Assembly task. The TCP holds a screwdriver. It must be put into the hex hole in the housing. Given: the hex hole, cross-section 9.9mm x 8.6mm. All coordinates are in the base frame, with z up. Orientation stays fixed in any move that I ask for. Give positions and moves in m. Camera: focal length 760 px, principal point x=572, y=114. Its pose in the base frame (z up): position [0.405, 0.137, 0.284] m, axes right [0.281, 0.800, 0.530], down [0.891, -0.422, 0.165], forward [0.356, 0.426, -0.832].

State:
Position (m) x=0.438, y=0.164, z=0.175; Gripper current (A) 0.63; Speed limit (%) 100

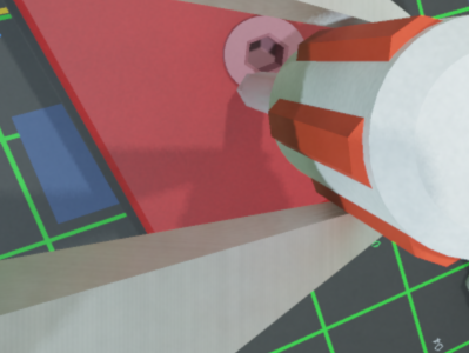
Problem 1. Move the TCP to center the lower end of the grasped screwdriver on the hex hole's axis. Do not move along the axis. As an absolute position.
x=0.433, y=0.171, z=0.175

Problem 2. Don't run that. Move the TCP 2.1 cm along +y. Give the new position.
x=0.438, y=0.185, z=0.175
